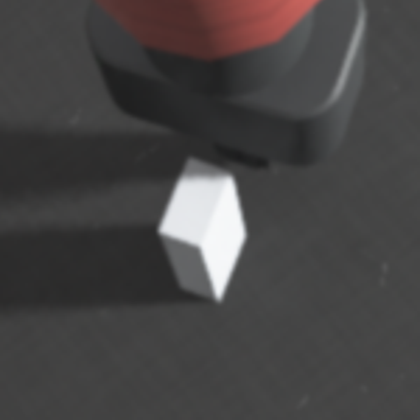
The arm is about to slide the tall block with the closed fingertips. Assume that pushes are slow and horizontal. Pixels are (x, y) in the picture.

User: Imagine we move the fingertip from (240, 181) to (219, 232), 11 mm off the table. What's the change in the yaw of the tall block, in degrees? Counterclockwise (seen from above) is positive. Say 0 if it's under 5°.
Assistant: 0

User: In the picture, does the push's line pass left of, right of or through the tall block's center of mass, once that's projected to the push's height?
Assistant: Through it

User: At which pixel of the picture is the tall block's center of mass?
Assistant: (204, 233)

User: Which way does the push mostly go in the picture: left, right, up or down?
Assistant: down
